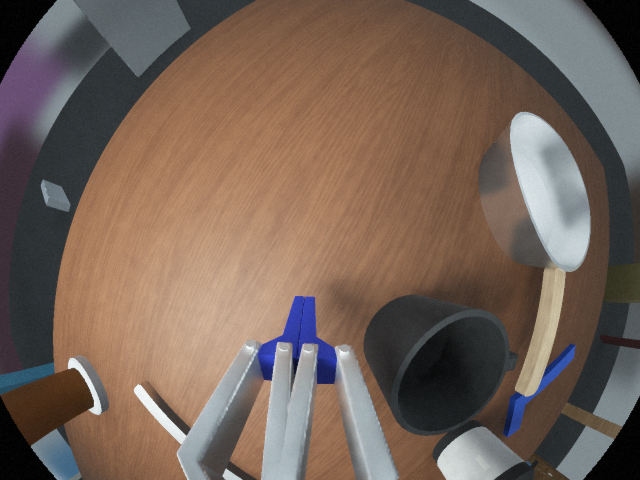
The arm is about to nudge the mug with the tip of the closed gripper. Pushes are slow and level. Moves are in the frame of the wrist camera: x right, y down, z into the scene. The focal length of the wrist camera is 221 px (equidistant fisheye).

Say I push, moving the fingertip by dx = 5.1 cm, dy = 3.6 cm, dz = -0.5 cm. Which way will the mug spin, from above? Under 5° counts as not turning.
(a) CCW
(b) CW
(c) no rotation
a

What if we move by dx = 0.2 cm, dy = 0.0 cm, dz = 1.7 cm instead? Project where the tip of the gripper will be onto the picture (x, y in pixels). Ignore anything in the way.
(309, 302)

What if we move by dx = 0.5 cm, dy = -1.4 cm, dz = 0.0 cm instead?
(313, 287)
